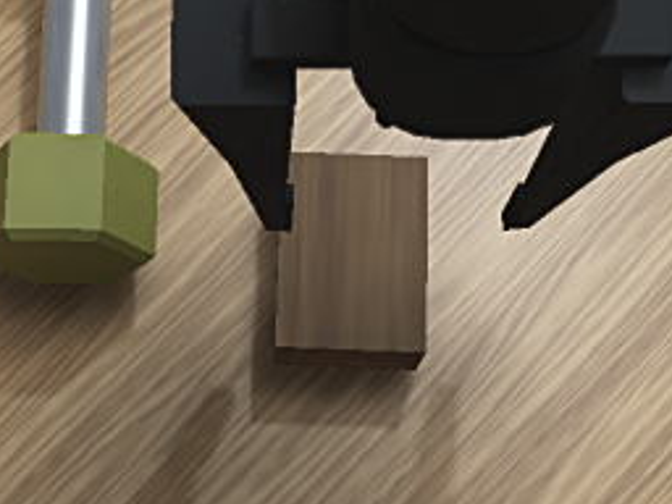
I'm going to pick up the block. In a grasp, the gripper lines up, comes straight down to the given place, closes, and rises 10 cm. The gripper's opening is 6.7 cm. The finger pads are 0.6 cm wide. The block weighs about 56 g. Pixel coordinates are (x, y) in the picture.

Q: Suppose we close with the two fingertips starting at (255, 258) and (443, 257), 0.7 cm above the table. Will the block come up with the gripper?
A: Yes
